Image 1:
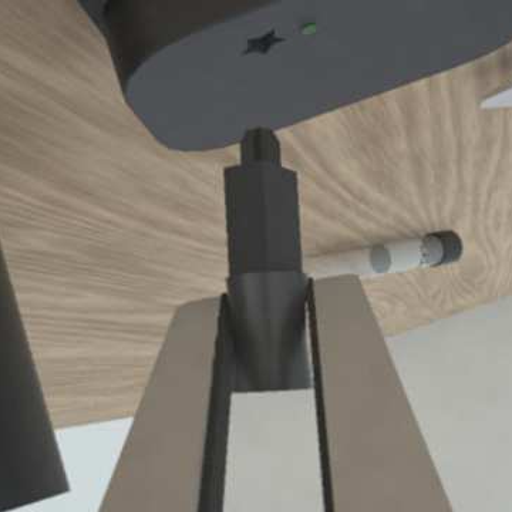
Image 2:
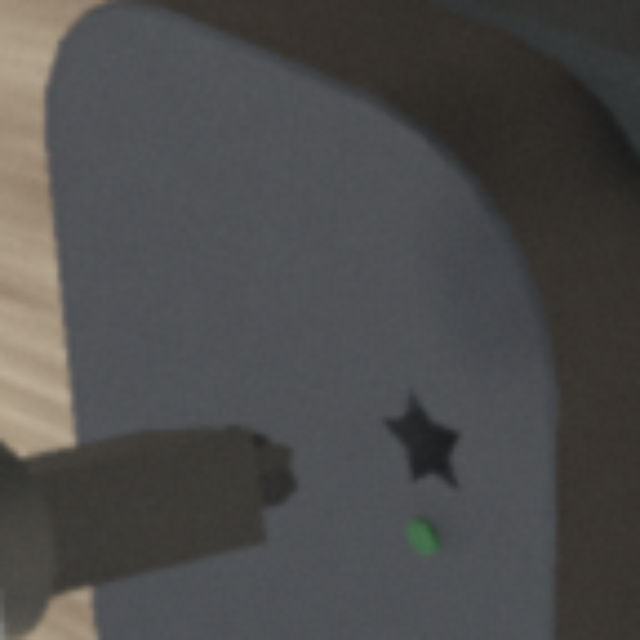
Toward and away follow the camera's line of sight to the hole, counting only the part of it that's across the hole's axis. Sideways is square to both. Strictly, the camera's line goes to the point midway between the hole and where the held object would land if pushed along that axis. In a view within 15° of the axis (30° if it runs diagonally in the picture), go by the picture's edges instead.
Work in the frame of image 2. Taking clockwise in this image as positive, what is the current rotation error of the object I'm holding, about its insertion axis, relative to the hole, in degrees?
-25°
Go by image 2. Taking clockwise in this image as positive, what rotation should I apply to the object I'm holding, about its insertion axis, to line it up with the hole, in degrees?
+25°
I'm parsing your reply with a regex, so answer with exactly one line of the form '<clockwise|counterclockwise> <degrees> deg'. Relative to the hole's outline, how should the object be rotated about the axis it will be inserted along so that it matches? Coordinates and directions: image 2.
clockwise 25 deg
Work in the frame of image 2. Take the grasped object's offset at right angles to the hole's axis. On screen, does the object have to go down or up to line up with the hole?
Down
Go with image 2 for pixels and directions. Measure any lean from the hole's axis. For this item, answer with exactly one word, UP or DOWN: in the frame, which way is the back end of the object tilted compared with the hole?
UP
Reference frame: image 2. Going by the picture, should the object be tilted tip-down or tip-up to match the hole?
tip-up
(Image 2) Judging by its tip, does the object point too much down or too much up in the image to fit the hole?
down
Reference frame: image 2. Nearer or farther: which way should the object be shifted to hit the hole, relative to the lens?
Farther
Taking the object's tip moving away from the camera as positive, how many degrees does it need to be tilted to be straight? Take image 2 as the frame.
-9°
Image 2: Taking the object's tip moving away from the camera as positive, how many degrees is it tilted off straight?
9°
